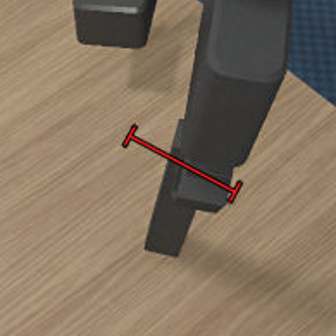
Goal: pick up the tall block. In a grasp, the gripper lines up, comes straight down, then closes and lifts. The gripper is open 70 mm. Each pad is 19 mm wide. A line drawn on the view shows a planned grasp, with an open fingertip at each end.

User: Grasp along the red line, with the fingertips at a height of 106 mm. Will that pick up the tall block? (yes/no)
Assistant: yes
